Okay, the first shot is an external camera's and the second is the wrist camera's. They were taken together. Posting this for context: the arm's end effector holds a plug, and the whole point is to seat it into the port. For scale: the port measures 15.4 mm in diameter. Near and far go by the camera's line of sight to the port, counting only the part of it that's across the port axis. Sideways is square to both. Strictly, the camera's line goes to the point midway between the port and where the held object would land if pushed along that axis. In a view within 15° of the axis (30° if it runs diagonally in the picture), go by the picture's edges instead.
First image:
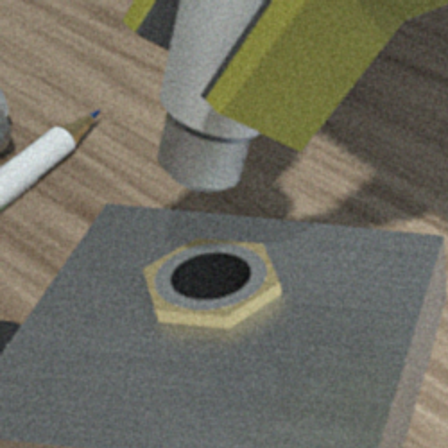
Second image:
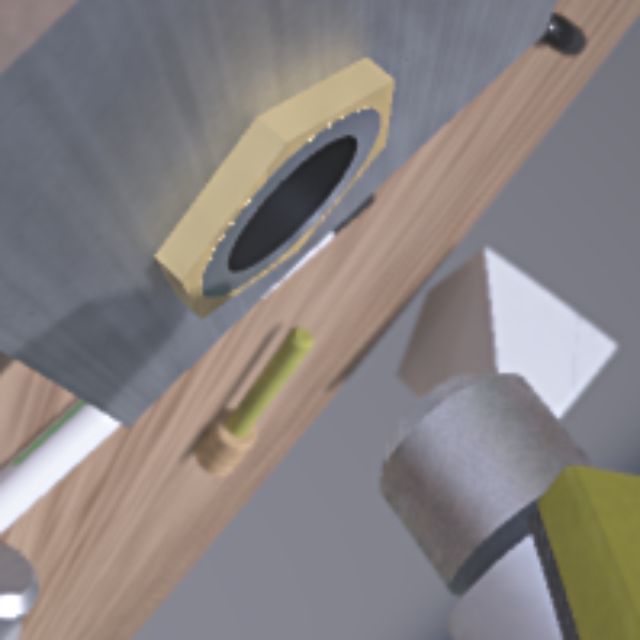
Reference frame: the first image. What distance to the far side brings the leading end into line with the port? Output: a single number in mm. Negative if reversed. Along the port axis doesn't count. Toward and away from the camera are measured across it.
-4

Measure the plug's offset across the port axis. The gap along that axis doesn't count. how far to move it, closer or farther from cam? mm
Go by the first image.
closer, 4 mm

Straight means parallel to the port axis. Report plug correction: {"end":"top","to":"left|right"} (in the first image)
{"end":"top","to":"left"}

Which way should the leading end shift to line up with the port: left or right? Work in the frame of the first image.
left
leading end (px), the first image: (196, 175)
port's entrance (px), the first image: (211, 275)
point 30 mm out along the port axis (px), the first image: (181, 139)
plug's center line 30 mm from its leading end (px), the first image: (234, 27)
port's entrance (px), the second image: (293, 205)
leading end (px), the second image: (438, 417)
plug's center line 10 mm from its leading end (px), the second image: (514, 517)
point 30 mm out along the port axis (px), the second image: (560, 481)
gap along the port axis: 20 mm
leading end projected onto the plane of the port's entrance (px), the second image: (259, 239)
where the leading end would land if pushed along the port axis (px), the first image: (215, 263)

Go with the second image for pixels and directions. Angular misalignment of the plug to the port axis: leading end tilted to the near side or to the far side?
far side

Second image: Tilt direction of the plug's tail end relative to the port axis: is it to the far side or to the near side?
near side
